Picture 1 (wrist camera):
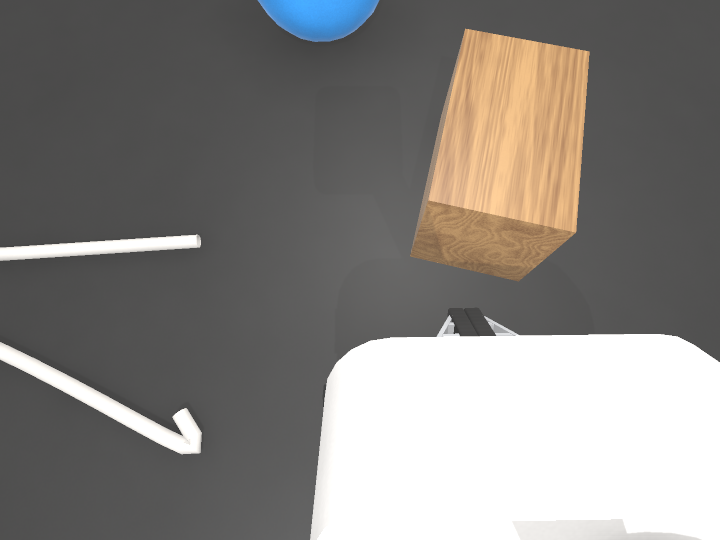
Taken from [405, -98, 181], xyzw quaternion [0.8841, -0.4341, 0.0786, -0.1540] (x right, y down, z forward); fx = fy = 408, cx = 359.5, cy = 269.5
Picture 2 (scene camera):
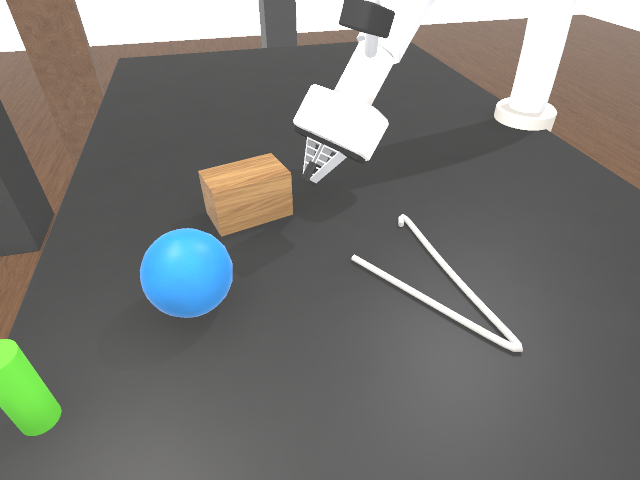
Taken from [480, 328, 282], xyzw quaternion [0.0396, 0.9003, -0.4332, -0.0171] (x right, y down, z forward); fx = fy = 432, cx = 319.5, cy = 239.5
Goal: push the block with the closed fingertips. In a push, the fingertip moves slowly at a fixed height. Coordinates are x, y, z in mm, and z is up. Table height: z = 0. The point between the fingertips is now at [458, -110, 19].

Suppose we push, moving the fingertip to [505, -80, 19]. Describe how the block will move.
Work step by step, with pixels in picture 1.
The push goes from [461, 325] to [463, 204].
In picture 1, it goes mostly up.
The center of mass is at [493, 161]. Projected to the push's height, it's at [488, 170].
The push's line passes left of the center of mass.
Pushing up, left of the center of mass, turns it clockwise.
Answer: It slides, and turns clockwise by about 5° (seen from above).
